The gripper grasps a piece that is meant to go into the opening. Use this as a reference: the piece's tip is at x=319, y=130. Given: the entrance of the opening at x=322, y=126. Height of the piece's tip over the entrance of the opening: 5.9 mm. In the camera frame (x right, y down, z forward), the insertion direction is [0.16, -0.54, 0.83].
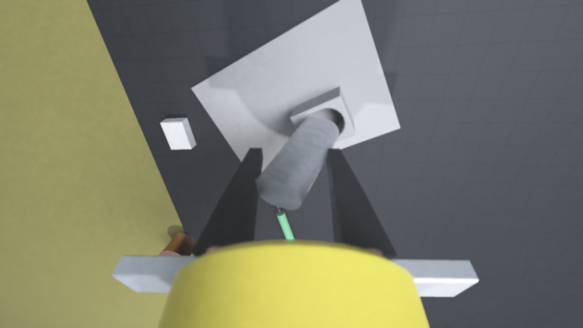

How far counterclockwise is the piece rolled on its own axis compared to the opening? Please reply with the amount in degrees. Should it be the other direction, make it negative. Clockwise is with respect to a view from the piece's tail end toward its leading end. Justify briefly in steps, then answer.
Across its leading end, its midline runs from x=302, y=126 to x=338, y=134
Matched to the opening, that would run from x=304, y=134 to x=337, y=126
So it's rolled about 27° clockwise
Final answer: -27

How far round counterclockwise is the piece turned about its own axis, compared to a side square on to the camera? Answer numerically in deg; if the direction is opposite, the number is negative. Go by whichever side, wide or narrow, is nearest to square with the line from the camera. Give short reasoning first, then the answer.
Across its leading end, its midline runs from x=302, y=126 to x=338, y=134
Square to the camera, that would run from x=303, y=119 to x=336, y=141
So it's rolled about 27° counterclockwise
Final answer: 27

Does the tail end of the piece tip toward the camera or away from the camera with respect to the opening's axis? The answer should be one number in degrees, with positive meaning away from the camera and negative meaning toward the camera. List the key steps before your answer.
Leading end at x=319, y=130
30 mm back along its center line: x=294, y=167
If it were straight, that would be at x=315, y=162
The difference has a component of 9.8 px away from the camera
At about 2.11 px/mm, that's 9.8 / 2.11 = 4.6 mm
Its tail end leans asin(4.6 / 30) = 9° that way, so its leading end points toward the camera
Final answer: 9

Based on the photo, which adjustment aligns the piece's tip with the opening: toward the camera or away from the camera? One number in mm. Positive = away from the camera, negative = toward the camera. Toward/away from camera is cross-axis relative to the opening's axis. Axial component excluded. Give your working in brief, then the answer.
Leading end at x=319, y=130, opening at x=322, y=126
Gap along the axis ≈ 5.9 mm
Pushed straight in, it lands at x=320, y=125
Its miss has a component of 0.5 px toward the camera
Scale that way ≈ 1.82 px/mm
Offset = 0.5 / 1.82 = 0.3 mm
Final answer: 0.3

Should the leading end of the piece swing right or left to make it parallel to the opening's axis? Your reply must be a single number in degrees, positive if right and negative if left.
-15

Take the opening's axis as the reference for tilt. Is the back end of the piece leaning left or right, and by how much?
Left, 15°

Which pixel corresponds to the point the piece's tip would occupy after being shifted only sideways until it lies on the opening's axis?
x=322, y=131
